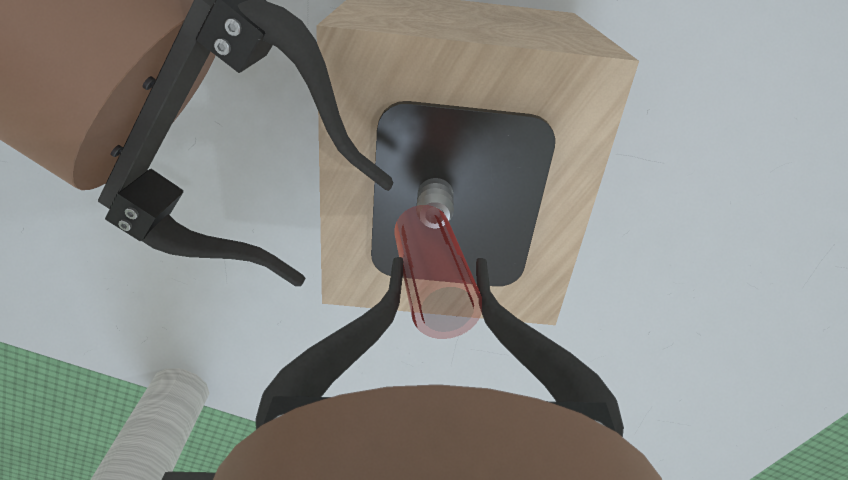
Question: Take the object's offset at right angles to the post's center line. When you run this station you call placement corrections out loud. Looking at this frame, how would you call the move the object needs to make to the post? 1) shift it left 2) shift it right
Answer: 2
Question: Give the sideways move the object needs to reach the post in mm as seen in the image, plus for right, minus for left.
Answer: +4.9 mm
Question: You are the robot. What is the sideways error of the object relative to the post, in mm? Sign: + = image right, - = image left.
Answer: -4.9 mm
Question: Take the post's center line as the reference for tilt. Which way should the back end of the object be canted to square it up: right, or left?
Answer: It should be canted left.
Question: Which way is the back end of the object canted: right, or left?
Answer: It's canted right.
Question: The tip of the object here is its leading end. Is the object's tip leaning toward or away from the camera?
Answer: It's leaning away from the camera.
